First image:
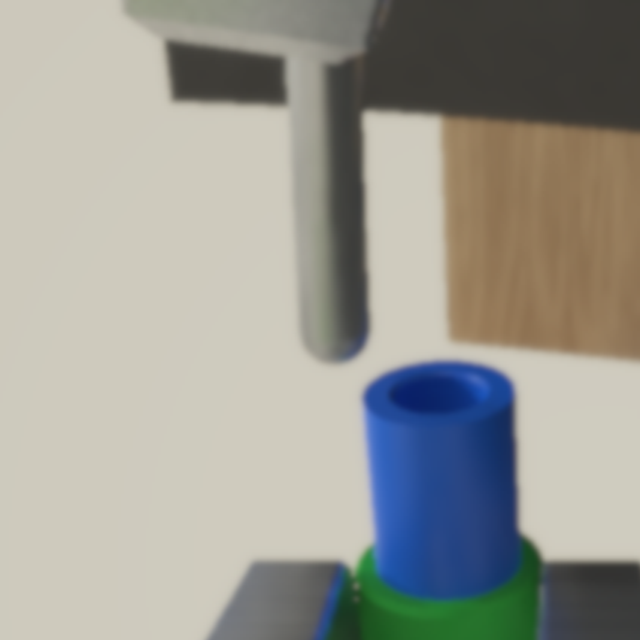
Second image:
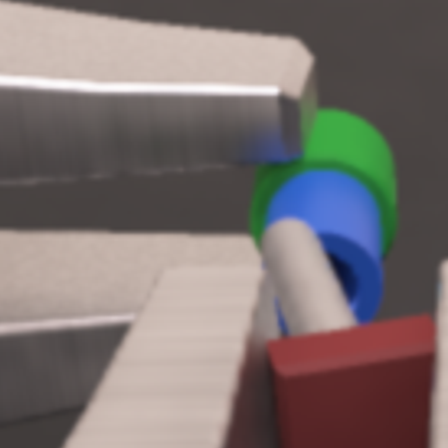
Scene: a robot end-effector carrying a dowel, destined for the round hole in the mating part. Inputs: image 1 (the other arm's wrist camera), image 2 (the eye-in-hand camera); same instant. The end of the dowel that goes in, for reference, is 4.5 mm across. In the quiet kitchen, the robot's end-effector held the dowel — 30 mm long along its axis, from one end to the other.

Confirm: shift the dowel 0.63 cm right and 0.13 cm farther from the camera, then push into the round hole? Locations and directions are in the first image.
Not yet. Tilt the dowel's rear end 12° closer to the camera, pivoting on its tip. Then make that move, and push it straight in.
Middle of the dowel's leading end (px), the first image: (336, 364)
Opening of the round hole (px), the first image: (438, 391)
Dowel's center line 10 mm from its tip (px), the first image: (329, 203)
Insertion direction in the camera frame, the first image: [0.00, 0.85, 0.53]
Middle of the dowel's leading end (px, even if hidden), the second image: (284, 237)
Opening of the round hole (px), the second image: (320, 288)
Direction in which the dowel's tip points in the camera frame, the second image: [-0.31, -0.40, 0.86]
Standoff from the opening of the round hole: 0.30 cm
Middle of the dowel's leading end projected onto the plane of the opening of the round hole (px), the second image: (286, 221)
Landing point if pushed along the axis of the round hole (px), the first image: (340, 408)
